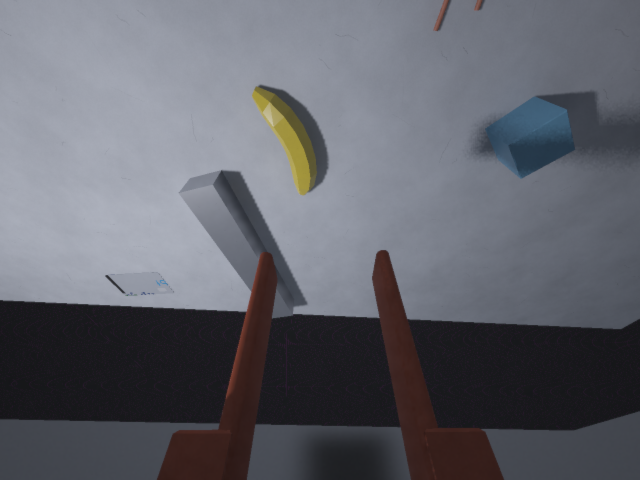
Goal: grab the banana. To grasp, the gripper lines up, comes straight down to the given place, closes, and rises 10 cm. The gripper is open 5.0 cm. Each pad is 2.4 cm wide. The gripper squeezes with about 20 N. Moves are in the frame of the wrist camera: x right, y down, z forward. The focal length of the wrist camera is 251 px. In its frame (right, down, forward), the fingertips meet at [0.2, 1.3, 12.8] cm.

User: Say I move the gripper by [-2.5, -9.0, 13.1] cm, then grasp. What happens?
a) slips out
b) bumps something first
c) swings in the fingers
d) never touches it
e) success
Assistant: e

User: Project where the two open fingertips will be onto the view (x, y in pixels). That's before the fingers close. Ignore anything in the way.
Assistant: [273, 166] and [321, 165]

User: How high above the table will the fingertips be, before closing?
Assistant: 0.6 cm

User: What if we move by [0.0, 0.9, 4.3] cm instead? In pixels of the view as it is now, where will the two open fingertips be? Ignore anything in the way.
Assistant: [286, 273] and [360, 272]

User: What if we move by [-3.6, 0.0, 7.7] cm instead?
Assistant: [248, 256] and [309, 255]

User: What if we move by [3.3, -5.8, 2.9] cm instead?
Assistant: [335, 169] and [416, 167]

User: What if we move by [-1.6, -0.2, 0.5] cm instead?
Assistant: [246, 261] and [340, 260]
